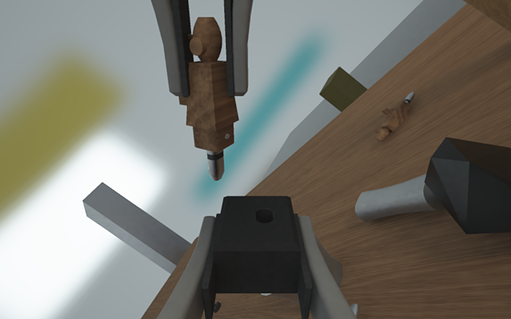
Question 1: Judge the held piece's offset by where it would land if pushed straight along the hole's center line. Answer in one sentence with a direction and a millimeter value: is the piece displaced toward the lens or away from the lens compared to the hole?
It is displaced 26.8 mm away from the lens.

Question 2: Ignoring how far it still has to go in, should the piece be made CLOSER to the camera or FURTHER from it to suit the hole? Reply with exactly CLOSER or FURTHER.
CLOSER

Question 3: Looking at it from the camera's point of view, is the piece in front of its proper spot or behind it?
behind

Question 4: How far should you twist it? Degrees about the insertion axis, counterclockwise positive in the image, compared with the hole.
+29

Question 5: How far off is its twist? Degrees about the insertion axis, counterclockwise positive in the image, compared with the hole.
-29

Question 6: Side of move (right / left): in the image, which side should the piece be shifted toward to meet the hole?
Right

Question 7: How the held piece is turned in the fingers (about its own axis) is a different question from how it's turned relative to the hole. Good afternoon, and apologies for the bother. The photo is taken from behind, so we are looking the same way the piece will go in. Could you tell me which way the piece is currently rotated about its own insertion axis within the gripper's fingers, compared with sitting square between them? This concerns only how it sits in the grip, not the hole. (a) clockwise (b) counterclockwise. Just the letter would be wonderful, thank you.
a
